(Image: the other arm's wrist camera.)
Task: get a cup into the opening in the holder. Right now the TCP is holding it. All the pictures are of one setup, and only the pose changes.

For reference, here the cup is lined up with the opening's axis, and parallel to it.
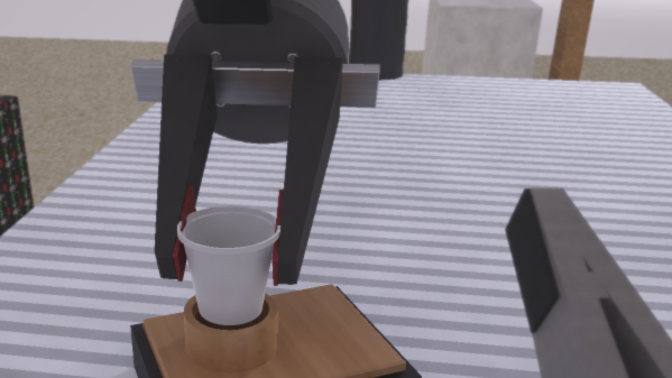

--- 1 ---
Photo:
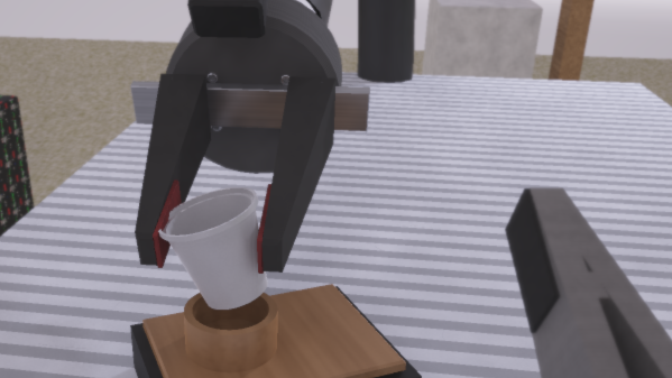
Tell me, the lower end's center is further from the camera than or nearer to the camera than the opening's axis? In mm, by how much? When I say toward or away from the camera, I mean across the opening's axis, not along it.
Nearer, 1.0 mm
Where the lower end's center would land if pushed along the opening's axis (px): [237, 310]

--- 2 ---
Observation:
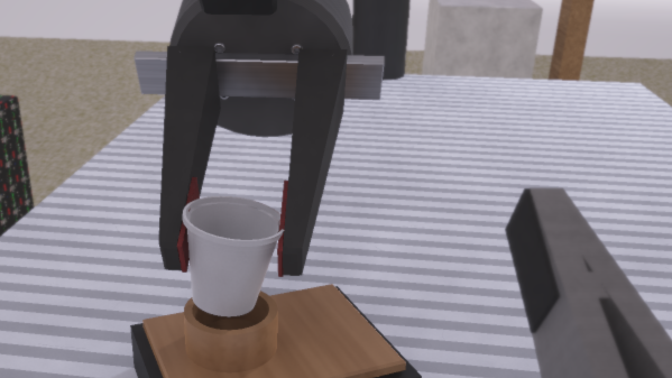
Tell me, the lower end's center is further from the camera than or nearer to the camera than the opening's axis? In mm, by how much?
Further, 0.3 mm
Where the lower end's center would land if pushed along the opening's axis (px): [224, 308]

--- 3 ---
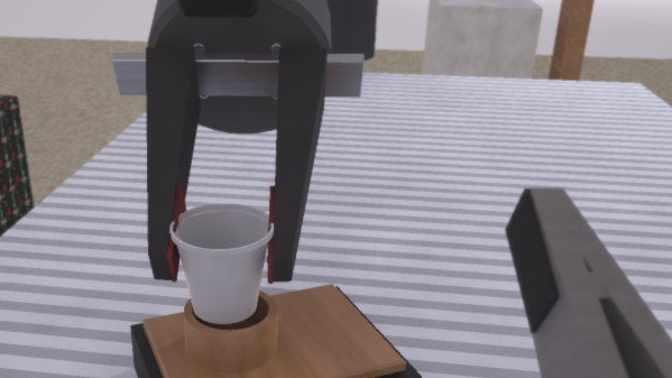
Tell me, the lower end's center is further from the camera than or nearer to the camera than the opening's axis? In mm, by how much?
Further, 0.5 mm
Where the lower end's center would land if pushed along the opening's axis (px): [225, 308]

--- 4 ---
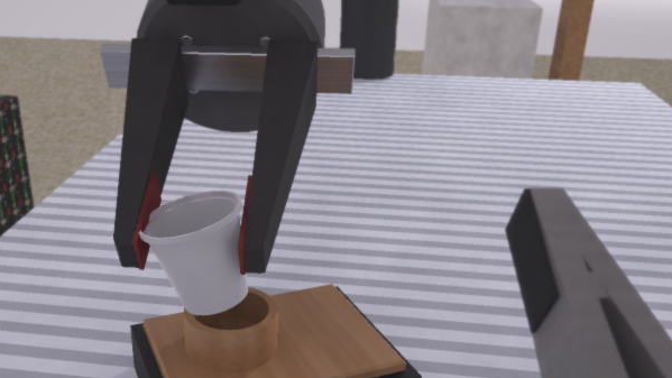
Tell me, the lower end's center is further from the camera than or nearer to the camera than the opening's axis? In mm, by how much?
Nearer, 6.2 mm
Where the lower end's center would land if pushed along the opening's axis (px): [217, 318]

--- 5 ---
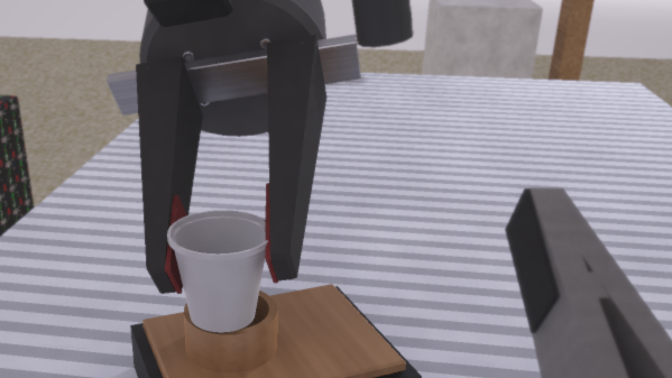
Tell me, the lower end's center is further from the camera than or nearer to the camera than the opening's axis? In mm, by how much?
Nearer, 5.4 mm
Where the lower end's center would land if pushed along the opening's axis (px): [222, 316]

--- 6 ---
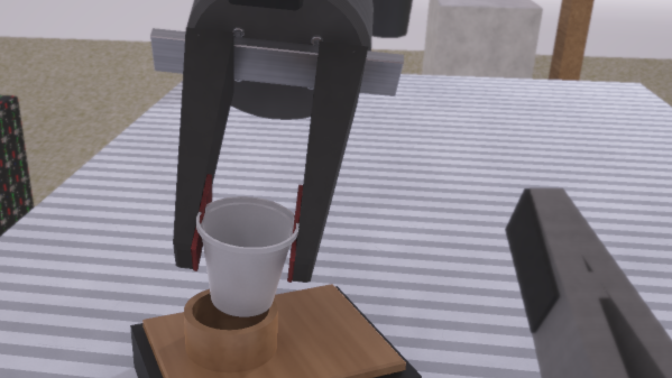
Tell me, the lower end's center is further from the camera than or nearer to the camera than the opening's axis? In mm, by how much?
Further, 5.3 mm
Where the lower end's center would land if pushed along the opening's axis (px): [242, 301]
